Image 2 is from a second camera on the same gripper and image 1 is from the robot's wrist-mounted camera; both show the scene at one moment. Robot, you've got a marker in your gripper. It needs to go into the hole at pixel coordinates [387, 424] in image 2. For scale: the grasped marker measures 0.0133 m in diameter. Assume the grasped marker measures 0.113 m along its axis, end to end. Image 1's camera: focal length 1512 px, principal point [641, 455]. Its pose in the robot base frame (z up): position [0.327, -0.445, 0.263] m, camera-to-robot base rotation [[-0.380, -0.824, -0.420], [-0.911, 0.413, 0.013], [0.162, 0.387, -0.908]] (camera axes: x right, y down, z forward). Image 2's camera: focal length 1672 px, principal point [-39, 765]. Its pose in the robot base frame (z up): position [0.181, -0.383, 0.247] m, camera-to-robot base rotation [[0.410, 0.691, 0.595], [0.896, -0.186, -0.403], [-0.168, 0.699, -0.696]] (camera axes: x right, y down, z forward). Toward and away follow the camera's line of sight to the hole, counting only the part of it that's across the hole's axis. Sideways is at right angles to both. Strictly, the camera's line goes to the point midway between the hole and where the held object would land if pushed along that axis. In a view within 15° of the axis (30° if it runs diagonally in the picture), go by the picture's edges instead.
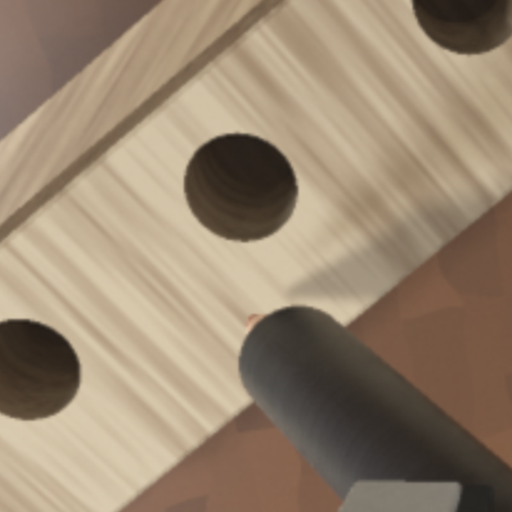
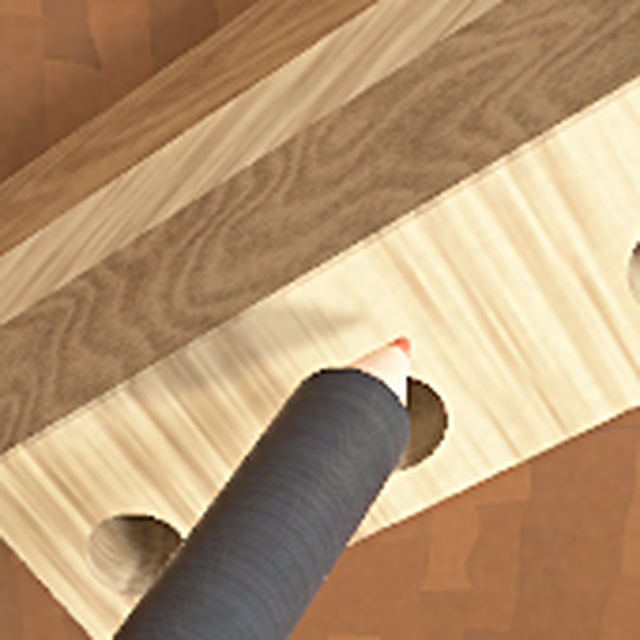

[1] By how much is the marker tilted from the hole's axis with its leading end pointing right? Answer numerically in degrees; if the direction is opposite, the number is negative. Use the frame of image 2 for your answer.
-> +19
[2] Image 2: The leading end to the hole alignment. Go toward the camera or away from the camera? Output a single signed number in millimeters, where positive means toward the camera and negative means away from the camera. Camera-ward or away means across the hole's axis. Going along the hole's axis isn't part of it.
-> -15.1
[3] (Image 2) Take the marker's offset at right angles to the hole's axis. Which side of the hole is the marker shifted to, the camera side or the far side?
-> The camera side, 15.1 mm.
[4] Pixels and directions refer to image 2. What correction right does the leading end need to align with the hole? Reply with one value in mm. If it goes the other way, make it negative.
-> -2.0
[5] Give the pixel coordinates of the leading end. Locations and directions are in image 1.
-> [253, 319]
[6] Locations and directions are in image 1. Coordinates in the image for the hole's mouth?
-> [241, 188]
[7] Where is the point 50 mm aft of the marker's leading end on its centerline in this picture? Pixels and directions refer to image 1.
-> [392, 454]
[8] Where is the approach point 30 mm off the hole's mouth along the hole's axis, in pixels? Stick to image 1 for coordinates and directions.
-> [219, 251]
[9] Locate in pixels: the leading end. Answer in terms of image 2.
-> [404, 342]
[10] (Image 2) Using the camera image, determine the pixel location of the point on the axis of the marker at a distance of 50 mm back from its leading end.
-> [229, 598]
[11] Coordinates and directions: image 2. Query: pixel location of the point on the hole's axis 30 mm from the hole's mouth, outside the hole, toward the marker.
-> [390, 579]
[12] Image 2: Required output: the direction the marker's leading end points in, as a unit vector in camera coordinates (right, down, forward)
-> [0.48, -0.63, 0.61]
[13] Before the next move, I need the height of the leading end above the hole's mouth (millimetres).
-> 6.8 mm
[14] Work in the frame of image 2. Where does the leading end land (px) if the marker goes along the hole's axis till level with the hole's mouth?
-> [403, 310]
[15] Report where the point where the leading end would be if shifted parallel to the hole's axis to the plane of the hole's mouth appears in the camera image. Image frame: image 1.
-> [257, 303]
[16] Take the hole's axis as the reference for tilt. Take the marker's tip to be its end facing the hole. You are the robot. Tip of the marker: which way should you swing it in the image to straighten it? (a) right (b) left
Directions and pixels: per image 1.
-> a
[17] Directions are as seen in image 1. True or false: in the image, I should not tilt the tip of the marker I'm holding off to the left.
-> True
